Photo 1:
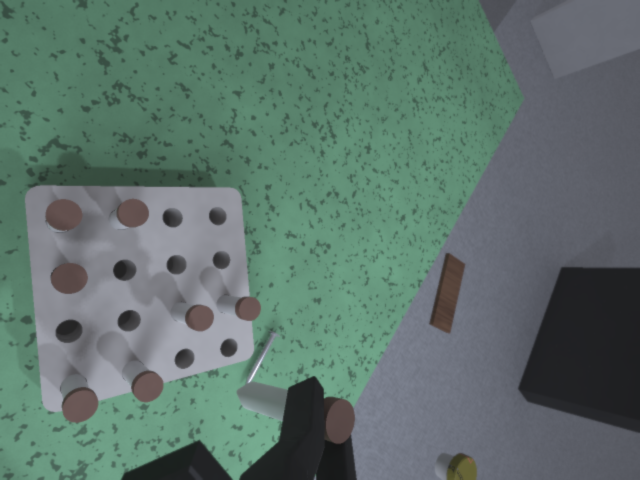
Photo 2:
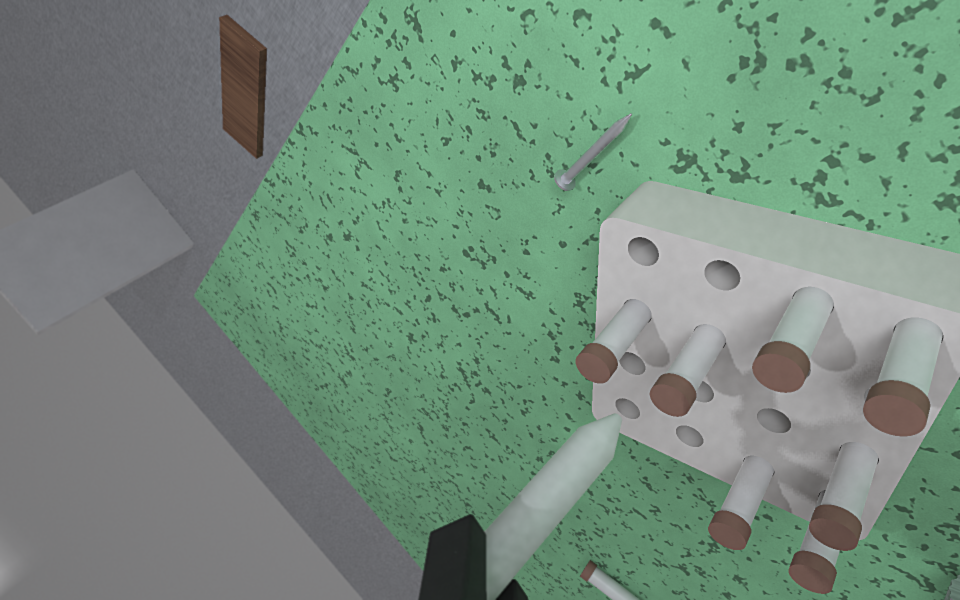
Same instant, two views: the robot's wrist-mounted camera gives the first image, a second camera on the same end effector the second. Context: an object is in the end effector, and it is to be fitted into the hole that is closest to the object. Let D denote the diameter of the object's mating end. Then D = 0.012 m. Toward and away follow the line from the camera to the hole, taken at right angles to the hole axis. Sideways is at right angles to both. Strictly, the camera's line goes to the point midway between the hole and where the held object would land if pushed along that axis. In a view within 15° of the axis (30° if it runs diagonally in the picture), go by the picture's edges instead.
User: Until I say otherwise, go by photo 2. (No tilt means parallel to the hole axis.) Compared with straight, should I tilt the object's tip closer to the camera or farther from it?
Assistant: Farther from the camera.
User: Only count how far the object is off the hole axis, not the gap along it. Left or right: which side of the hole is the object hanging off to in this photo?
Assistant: left
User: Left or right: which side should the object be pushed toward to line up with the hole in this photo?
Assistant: right
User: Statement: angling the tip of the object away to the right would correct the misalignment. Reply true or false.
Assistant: false
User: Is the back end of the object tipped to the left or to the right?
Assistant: left
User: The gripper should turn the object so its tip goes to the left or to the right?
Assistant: So the tip goes to the left.
